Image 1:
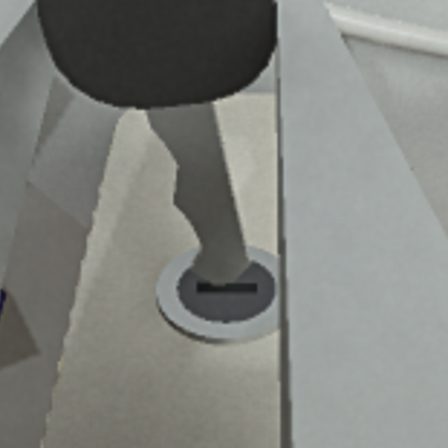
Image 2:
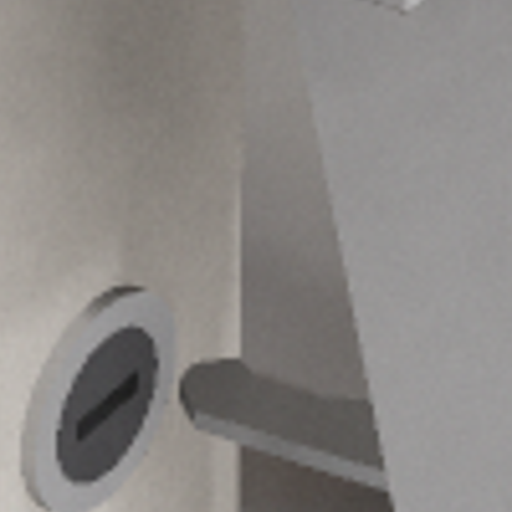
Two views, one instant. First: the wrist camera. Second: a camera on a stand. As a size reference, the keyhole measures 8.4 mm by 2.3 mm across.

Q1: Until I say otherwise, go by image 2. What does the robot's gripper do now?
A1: Tilt the held key's back end 6° toward the bottom of the picture and 7° nearer to the camera, pivoting on its leading end. Shift the held key 4.4 mm toward the bottom of the picture and 4.4 mm further from the camera. Then slide it straight in.
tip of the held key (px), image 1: (223, 279)
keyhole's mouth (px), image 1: (226, 288)
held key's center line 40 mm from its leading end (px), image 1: (159, 24)
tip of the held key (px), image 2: (185, 381)
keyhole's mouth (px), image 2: (107, 406)
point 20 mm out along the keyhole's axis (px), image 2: (304, 496)
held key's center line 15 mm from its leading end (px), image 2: (354, 434)
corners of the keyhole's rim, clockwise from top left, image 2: (76, 422), (137, 369), (137, 390), (77, 443)
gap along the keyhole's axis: 8.1 mm
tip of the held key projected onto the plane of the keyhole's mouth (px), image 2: (105, 345)
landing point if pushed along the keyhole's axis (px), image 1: (225, 319)
